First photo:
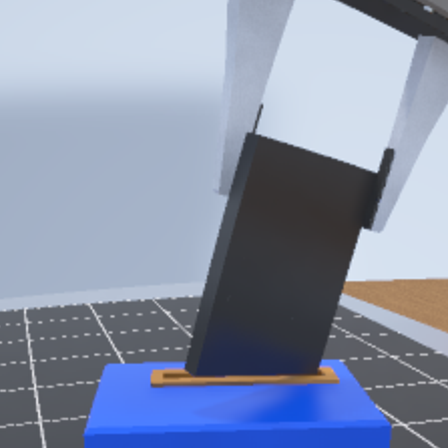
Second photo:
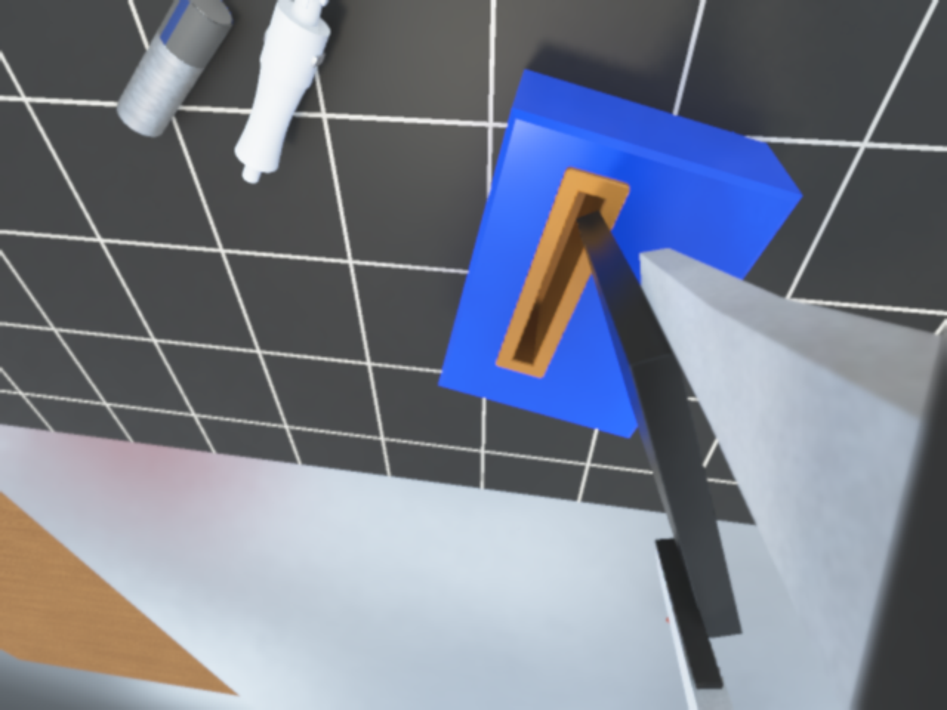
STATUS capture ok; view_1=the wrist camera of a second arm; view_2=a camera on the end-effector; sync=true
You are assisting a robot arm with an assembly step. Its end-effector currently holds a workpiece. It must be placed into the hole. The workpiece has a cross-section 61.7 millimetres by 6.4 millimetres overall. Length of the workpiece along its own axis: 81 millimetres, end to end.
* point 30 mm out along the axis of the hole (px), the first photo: [245, 298]
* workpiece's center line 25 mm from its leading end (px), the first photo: [273, 307]
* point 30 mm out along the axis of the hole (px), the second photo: [547, 355]
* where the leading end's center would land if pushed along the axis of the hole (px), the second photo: [614, 301]
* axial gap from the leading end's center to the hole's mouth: 6 mm
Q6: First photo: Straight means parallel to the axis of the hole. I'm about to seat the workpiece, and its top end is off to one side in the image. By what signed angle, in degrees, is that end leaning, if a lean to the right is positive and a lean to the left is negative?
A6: 14°
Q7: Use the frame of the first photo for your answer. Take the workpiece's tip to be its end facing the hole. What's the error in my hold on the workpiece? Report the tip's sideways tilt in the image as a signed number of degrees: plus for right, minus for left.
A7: -14°
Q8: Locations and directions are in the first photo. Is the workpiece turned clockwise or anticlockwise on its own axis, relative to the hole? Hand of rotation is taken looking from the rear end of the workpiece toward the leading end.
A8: anticlockwise
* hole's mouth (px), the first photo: [244, 373]
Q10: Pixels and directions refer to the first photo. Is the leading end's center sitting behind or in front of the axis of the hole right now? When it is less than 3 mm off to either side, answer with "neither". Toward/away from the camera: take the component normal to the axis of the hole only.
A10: in front
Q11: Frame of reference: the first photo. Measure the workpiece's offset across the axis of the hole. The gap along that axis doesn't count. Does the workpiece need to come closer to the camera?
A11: No.
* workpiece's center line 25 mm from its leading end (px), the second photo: [630, 353]
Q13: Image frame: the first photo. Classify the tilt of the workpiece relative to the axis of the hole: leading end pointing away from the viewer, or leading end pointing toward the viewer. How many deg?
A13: 0 degrees
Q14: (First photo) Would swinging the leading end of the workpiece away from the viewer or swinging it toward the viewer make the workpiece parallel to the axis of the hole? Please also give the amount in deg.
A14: 0 degrees
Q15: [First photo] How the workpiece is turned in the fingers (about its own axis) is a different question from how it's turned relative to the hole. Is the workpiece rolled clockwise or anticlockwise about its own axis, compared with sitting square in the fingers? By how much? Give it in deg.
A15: 10 degrees anticlockwise
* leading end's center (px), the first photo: [255, 372]
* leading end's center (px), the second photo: [615, 314]
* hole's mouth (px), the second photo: [552, 290]
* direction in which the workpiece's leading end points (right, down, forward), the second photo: [0.08, -0.49, 0.87]
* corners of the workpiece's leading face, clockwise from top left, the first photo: [183, 370], [305, 368], [317, 374], [194, 377]
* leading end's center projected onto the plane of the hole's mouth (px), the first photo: [255, 388]
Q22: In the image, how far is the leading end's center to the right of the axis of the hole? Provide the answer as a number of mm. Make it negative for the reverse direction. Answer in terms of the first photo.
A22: 4
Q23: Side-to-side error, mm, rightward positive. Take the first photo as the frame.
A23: 4 mm
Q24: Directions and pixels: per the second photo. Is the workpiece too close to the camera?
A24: No.
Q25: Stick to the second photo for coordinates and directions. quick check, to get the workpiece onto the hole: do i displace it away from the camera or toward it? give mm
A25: toward the camera, 5 mm
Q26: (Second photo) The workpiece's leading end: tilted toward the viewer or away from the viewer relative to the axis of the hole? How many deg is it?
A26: 13 degrees away
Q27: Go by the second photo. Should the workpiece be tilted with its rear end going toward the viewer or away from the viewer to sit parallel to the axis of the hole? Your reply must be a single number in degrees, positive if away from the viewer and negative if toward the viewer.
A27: 13
